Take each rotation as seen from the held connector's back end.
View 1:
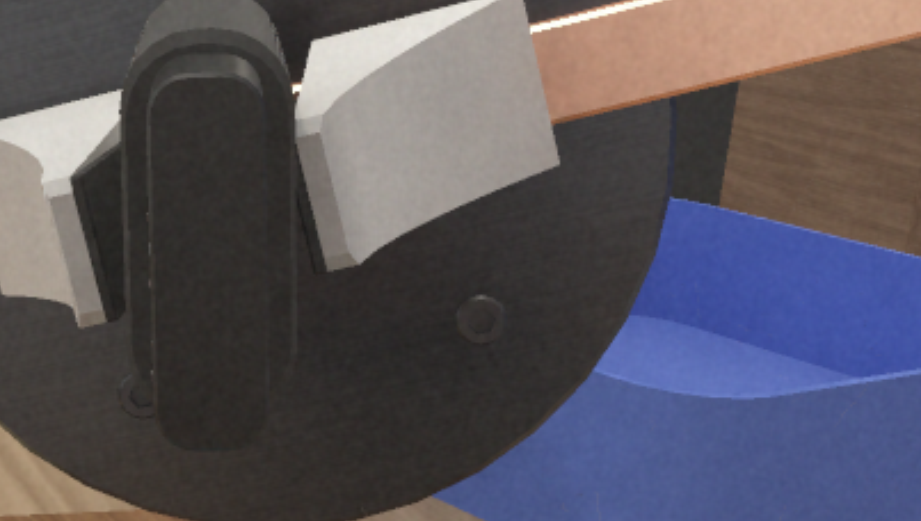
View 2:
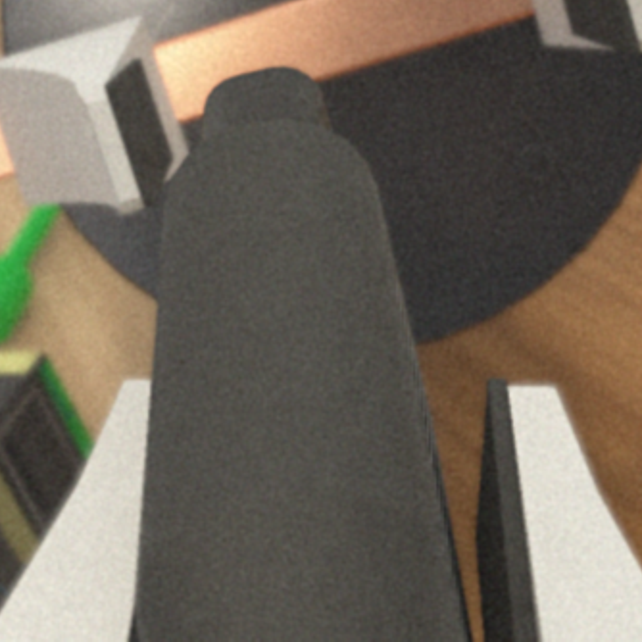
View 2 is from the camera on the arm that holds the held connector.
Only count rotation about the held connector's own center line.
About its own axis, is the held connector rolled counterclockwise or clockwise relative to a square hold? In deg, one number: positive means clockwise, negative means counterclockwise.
-13
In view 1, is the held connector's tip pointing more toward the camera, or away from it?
Toward
